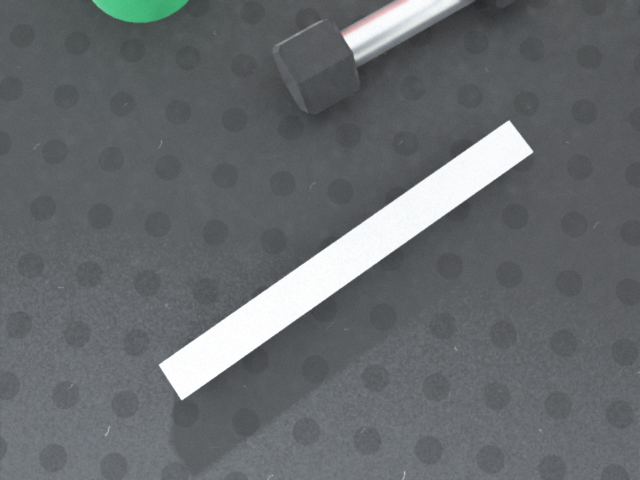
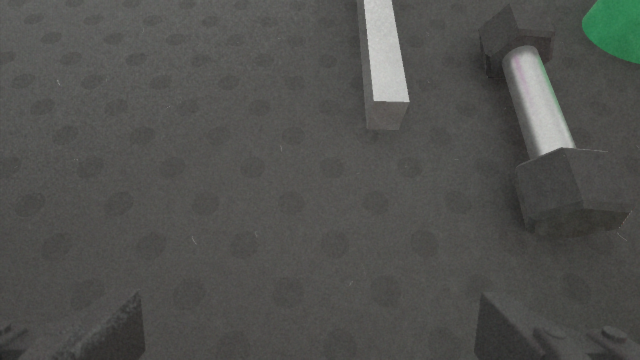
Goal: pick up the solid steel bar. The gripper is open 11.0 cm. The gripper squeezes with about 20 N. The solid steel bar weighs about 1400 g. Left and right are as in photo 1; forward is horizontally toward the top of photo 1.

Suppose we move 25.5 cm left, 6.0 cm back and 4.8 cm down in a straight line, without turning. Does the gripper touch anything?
Yes
